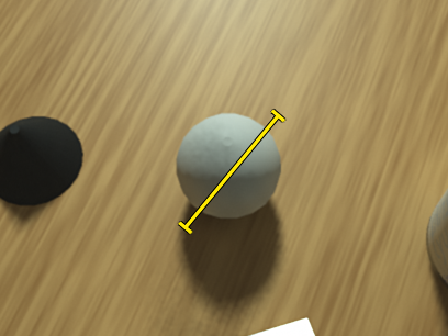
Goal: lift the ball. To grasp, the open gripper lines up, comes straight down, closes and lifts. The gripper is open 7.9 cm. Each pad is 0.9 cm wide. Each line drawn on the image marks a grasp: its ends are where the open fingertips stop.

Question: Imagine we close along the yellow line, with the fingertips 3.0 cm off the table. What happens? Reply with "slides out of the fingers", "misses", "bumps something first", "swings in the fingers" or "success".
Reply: success
